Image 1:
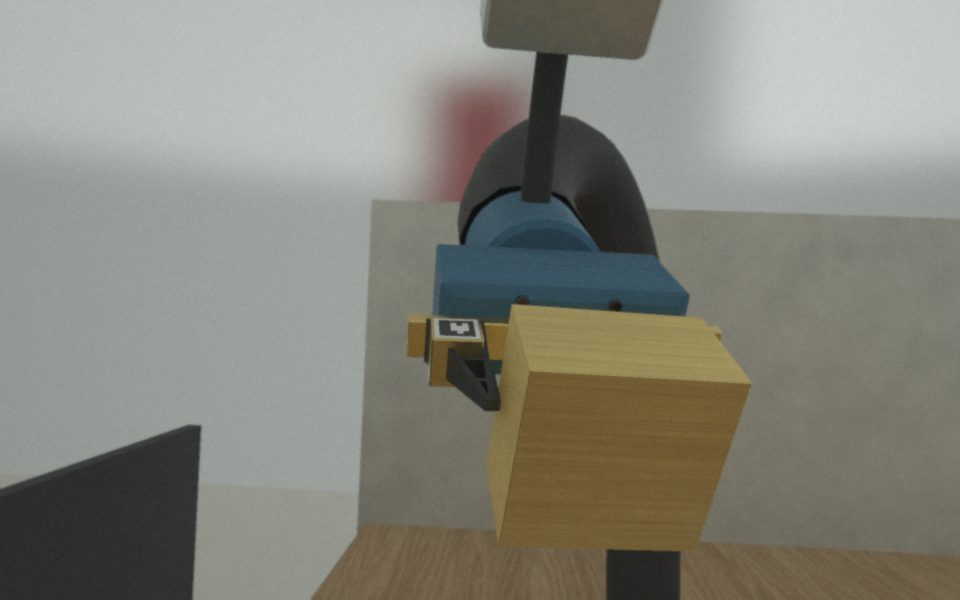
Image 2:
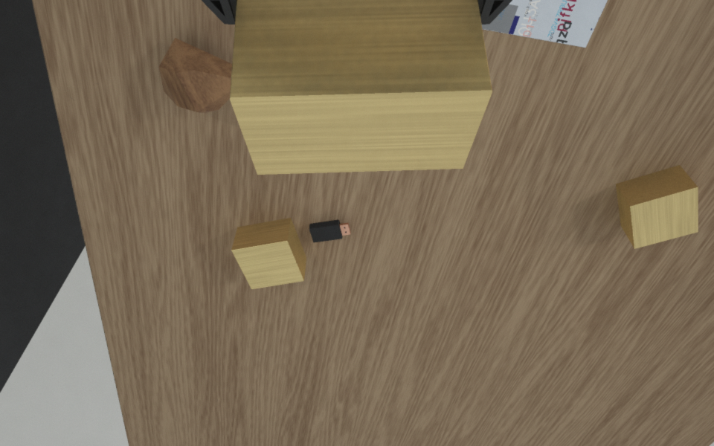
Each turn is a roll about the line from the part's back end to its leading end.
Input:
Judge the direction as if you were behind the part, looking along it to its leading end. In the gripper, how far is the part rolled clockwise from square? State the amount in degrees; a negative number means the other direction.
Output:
-2

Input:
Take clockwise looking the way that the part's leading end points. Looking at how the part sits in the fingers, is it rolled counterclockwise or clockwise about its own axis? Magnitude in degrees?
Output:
2° counterclockwise

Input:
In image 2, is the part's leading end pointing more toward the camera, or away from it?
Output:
away
